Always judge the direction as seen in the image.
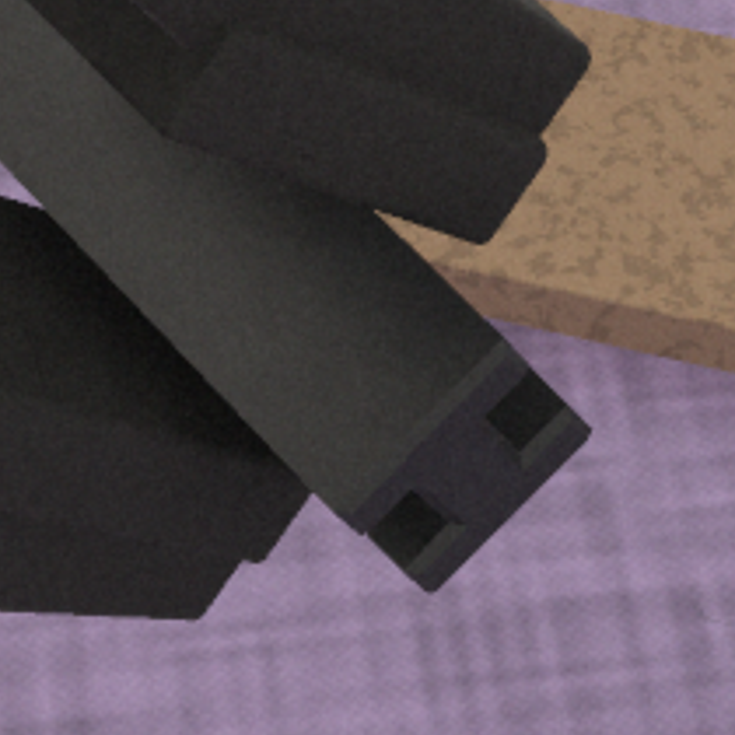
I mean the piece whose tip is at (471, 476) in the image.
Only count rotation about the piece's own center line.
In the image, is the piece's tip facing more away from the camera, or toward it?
toward
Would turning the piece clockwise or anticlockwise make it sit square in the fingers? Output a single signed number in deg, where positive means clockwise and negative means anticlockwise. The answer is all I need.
-17
